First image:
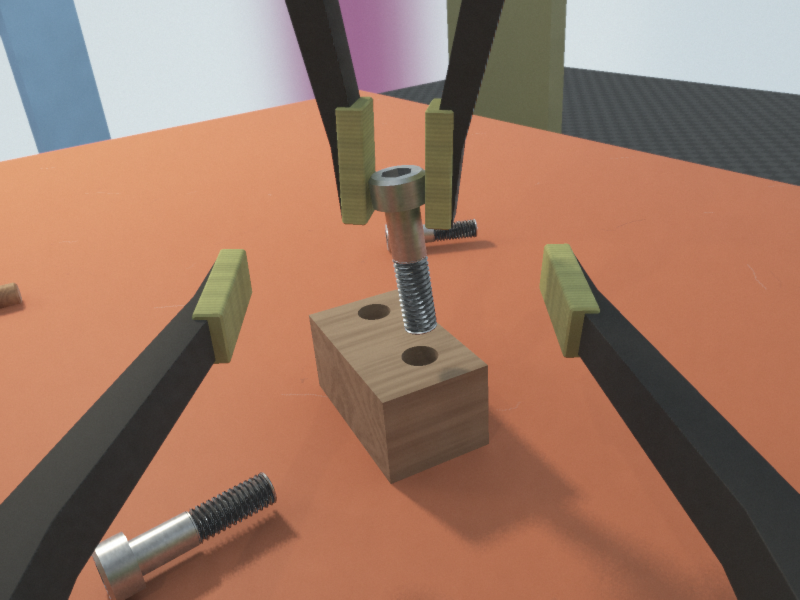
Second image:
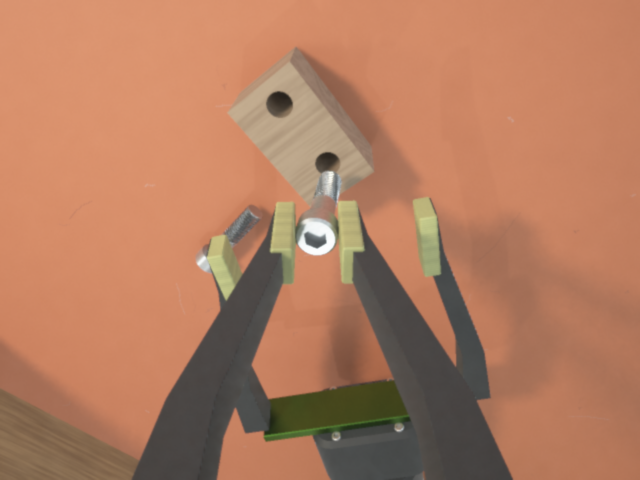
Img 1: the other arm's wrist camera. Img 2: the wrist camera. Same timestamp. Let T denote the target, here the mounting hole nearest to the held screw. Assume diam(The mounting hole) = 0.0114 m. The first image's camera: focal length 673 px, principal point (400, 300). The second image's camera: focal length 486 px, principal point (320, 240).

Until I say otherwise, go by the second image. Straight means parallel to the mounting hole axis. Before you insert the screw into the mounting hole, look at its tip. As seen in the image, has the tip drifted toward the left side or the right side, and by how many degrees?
The right side, 5 degrees
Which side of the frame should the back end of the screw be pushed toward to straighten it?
Right
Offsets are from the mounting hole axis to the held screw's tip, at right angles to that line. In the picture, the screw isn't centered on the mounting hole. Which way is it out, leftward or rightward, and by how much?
Rightward, 2 mm
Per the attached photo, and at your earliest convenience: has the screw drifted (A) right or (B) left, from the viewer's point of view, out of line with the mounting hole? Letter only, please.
A
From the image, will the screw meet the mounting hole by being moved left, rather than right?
Yes
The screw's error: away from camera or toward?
Away from the camera.
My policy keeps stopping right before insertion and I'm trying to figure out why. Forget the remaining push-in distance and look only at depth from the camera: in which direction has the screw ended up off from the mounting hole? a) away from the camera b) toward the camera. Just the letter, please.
a
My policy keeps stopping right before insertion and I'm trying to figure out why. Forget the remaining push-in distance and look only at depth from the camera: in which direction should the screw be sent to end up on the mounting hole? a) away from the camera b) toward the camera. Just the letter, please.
b
